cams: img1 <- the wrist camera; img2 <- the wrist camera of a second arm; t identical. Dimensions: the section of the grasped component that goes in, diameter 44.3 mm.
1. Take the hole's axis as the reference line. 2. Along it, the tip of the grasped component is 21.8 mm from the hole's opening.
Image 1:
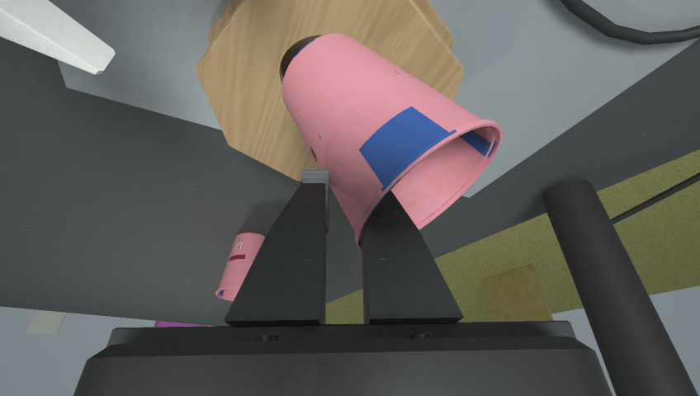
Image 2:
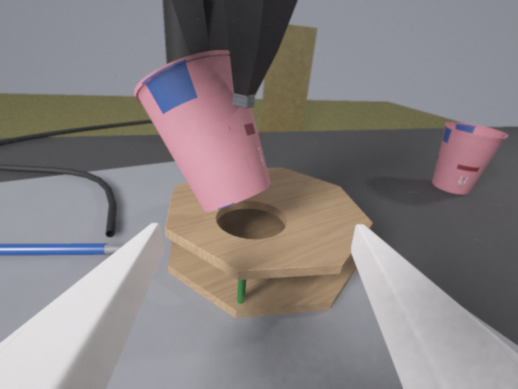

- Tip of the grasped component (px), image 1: (324, 80)
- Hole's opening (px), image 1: (325, 78)
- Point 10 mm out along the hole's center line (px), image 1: (325, 90)
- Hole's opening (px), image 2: (251, 218)
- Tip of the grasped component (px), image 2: (237, 197)
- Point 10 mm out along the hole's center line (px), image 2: (252, 205)
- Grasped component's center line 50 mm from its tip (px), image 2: (206, 120)
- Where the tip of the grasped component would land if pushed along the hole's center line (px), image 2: (236, 226)
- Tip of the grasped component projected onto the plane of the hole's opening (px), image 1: (326, 52)
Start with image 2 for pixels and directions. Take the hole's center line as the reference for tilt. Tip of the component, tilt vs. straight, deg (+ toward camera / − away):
21°
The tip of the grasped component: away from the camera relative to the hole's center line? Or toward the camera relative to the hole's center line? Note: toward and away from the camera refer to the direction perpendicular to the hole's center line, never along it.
Toward
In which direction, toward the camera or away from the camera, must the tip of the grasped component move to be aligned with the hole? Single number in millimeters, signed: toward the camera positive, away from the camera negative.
-12
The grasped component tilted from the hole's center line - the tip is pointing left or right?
Right
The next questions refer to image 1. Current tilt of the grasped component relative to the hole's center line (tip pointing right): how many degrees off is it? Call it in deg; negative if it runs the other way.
-32
